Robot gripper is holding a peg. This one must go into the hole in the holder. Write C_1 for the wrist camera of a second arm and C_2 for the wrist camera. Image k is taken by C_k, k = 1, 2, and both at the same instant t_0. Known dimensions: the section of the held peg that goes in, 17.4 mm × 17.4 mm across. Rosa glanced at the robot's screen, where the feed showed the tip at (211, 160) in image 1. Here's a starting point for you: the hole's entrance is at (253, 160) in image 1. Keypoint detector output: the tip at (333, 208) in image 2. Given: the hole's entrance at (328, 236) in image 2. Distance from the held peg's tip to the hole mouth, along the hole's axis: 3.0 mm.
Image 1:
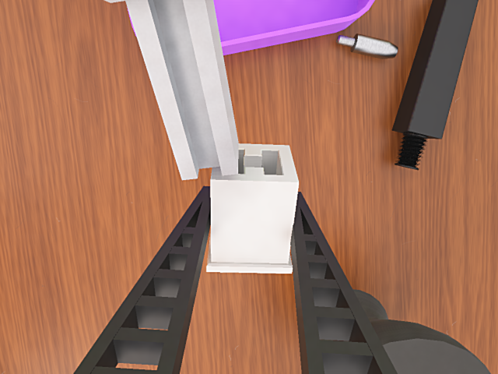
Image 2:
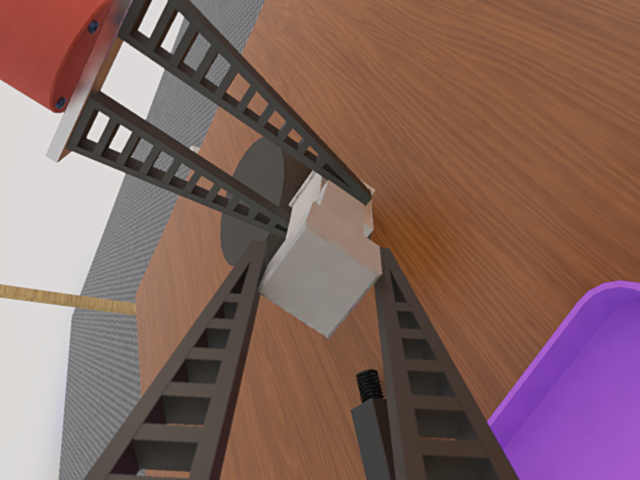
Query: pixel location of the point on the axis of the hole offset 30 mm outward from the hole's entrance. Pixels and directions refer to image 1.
(258, 72)
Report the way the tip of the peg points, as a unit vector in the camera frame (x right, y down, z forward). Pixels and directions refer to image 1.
[0.13, 0.76, 0.64]
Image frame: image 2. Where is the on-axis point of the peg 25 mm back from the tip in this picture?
(329, 227)
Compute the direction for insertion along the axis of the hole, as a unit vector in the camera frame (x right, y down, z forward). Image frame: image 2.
[0.06, -0.54, 0.84]
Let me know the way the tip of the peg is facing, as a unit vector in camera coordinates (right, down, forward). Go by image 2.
[0.08, -0.33, 0.94]
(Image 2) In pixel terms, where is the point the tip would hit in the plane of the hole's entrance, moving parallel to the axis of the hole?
(333, 205)
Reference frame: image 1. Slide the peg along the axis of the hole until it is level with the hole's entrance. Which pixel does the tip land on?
(211, 168)
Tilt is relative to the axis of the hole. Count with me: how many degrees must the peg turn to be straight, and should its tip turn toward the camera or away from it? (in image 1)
9 degrees, toward the camera.
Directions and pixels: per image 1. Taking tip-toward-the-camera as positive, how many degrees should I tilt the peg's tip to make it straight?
9 degrees
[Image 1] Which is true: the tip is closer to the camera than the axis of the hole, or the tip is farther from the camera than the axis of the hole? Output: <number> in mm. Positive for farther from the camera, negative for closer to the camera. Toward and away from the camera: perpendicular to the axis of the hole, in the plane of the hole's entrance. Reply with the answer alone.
-7
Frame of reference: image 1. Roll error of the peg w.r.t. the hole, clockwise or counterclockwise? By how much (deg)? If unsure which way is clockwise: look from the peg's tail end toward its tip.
1° clockwise
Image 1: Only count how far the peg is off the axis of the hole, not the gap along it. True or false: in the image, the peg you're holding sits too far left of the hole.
True
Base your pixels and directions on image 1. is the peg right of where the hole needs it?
no
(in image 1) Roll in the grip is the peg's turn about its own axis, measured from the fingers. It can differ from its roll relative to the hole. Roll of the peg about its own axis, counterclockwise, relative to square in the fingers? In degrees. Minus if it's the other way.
-32
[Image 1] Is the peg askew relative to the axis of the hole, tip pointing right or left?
right
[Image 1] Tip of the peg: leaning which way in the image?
Right
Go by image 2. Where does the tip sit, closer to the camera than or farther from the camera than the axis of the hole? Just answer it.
closer
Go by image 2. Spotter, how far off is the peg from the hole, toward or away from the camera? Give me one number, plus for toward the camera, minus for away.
+15 mm
